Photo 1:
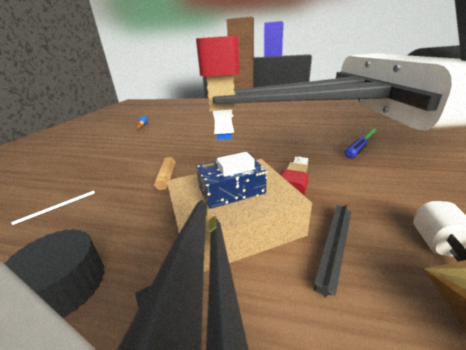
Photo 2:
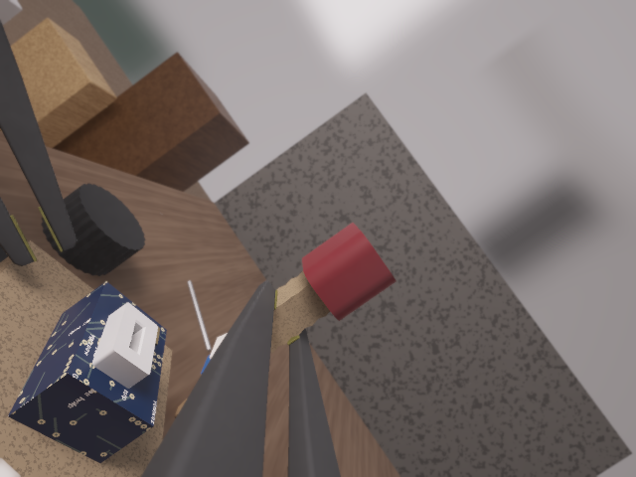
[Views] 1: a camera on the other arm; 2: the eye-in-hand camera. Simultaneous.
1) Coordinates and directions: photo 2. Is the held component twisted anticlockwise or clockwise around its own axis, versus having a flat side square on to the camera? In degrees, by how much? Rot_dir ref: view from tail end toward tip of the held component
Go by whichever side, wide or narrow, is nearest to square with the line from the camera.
18 deg anticlockwise
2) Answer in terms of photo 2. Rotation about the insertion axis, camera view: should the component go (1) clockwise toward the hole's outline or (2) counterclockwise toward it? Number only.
2
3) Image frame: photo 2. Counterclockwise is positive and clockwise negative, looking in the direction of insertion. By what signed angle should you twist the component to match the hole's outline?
+18°
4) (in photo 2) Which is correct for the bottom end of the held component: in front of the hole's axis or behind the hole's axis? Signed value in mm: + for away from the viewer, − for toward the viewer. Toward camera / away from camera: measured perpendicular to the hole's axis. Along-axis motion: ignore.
12.6
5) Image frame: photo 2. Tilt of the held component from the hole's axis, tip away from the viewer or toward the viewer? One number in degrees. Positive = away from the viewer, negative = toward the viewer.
0
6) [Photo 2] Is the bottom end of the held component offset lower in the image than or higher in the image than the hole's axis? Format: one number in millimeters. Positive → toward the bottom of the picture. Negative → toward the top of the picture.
21.9
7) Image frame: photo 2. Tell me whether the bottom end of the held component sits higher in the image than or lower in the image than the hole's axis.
lower
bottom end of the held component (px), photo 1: [224, 138]
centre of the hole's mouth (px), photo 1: [235, 158]
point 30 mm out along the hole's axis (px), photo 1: [233, 119]
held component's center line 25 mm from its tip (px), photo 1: [222, 108]
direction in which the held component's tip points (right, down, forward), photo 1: [0.06, 0.87, 0.49]
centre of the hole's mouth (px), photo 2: [137, 336]
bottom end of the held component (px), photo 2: [206, 367]
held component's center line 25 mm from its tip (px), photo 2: [263, 327]
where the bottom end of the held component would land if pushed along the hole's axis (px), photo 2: [190, 378]
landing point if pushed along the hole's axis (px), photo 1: [225, 146]
